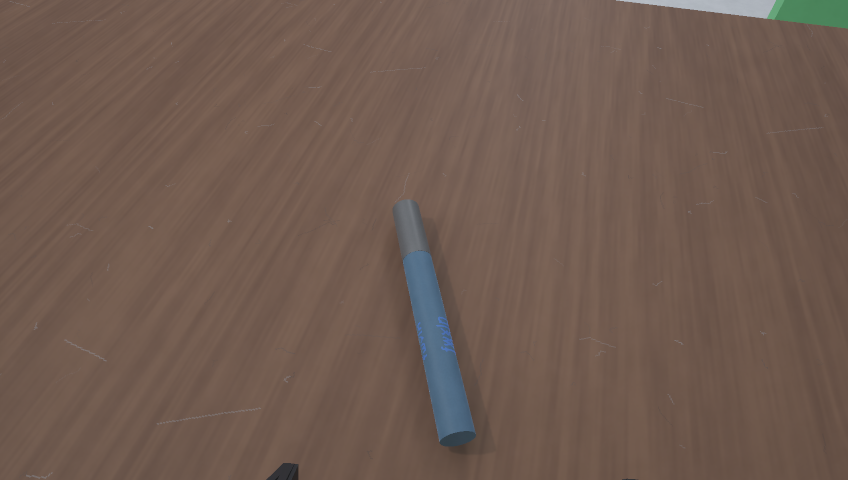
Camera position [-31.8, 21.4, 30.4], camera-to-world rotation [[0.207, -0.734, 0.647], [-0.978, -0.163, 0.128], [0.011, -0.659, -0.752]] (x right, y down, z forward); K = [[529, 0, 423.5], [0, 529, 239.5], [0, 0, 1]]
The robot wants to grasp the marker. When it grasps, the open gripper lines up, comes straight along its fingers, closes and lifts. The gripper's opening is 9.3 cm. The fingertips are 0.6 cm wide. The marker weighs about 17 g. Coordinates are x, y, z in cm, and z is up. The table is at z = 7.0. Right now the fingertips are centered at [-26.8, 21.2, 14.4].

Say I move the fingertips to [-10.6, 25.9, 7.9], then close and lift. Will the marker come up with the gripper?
Yes
